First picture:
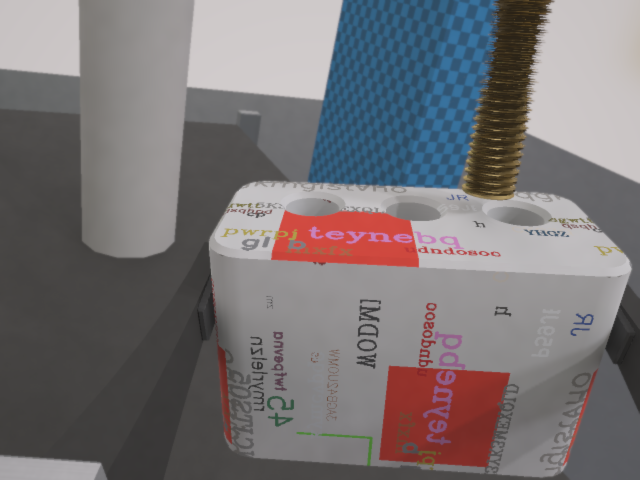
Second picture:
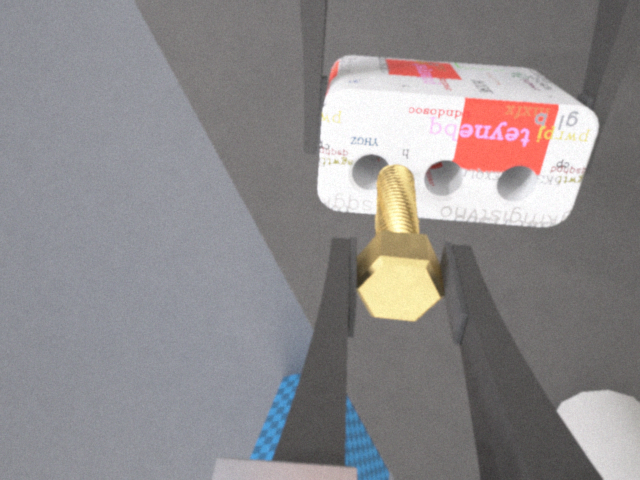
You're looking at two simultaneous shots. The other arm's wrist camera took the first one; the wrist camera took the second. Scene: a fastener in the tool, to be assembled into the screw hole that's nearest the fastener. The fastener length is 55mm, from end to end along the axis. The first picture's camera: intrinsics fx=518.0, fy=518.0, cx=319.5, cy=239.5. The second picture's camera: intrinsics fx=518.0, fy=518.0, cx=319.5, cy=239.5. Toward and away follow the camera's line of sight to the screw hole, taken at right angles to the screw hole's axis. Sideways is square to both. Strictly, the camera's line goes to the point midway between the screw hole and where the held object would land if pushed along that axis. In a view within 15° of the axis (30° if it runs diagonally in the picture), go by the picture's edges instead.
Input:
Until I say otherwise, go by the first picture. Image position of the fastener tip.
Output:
x=487, y=193
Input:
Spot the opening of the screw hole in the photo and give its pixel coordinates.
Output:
x=516, y=212
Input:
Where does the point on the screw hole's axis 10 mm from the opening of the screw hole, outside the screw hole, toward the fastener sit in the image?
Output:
x=524, y=171
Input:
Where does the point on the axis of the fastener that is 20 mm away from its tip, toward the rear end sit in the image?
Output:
x=504, y=103
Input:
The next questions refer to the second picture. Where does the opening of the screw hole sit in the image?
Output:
x=371, y=174
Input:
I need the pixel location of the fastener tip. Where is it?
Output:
x=395, y=179
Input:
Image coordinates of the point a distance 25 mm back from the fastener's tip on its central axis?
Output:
x=396, y=223
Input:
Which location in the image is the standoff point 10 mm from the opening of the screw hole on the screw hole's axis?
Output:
x=372, y=186
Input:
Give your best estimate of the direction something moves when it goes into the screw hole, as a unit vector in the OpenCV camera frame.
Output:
[0.06, -0.50, 0.87]
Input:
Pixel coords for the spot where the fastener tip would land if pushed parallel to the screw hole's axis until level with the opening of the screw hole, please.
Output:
x=394, y=174
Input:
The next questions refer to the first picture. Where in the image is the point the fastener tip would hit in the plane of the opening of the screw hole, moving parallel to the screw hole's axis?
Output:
x=484, y=211
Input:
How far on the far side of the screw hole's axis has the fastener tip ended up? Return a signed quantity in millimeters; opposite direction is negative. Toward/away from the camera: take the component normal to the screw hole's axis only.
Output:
-3
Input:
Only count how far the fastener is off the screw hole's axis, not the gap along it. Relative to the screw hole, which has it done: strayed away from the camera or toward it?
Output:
toward
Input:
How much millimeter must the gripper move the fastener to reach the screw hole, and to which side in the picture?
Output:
7 mm to the right
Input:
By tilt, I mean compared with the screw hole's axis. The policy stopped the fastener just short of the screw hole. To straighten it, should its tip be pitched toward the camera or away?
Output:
Its tip should be pitched away from the camera.
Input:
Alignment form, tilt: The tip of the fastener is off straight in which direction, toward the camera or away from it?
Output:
The tip is off straight by 6° toward the camera.
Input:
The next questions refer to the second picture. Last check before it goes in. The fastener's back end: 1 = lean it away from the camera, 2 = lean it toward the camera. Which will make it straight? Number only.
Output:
2
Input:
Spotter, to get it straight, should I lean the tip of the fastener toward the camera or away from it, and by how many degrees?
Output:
Away from the camera, 5°
